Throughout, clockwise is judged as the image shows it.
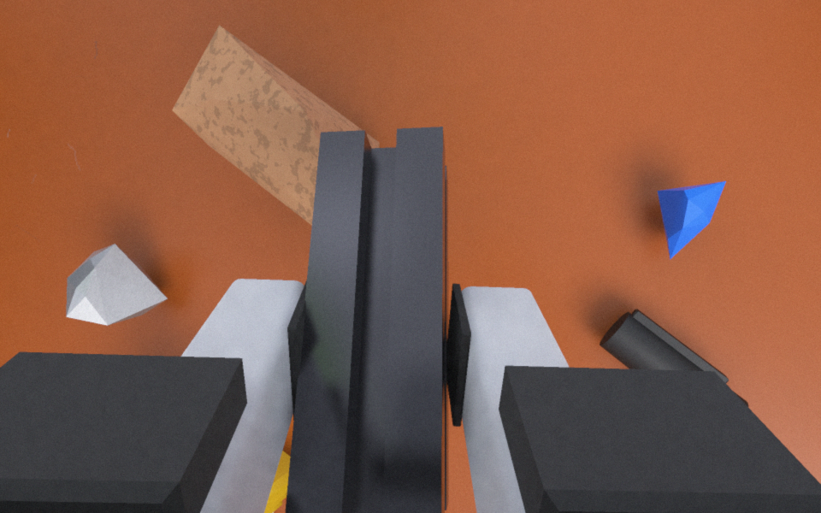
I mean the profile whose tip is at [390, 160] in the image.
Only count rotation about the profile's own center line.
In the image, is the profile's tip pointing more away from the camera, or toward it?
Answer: Away

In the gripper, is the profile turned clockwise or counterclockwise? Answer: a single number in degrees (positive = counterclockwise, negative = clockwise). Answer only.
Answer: 9
